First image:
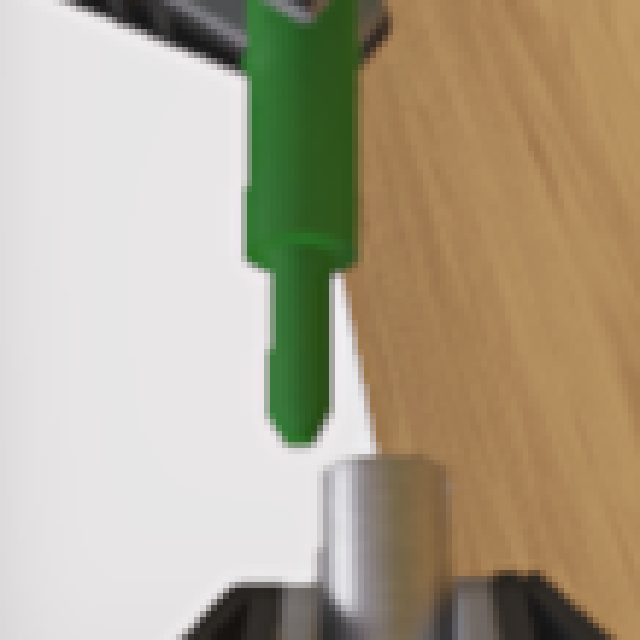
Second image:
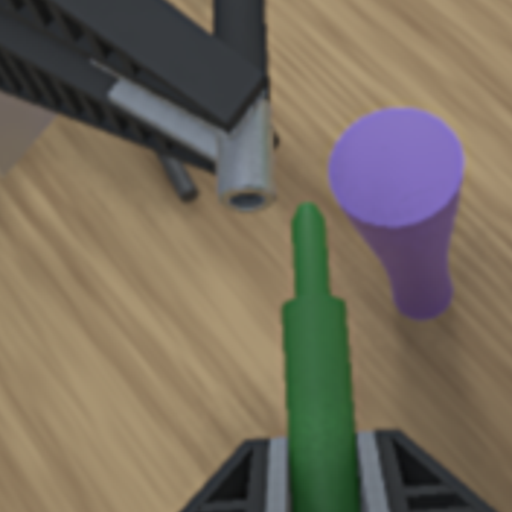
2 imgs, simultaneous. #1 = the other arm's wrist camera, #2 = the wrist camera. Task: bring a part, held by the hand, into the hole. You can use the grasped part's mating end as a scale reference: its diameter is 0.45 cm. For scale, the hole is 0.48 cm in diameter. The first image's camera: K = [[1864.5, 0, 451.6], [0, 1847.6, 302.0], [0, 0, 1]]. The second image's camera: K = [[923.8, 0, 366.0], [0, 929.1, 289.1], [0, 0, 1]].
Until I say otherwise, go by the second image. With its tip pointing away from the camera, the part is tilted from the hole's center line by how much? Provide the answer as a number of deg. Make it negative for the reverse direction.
-1
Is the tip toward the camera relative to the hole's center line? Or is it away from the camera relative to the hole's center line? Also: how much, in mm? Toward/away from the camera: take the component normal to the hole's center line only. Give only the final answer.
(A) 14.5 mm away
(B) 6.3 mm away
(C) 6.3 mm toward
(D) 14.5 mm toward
C
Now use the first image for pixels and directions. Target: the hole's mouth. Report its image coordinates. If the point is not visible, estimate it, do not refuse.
x=384, y=469
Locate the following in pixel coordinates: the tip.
x=298, y=445
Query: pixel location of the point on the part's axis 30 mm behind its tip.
x=302, y=44
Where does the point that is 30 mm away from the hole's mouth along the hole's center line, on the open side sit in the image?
x=373, y=38
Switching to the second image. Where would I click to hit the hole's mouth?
x=247, y=201
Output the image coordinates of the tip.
x=307, y=206
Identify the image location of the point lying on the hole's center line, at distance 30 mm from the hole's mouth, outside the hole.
x=256, y=420
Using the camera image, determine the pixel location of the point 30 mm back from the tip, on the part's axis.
x=322, y=440
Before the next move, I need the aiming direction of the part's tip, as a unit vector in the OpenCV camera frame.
[-0.08, -0.93, 0.35]
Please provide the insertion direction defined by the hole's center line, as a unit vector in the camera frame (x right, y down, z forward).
[-0.08, -0.93, 0.36]
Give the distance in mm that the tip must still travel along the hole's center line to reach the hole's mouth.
4.3 mm
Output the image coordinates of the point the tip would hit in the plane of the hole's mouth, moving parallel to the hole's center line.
x=305, y=176
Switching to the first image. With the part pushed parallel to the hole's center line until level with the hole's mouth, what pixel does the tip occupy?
x=299, y=508
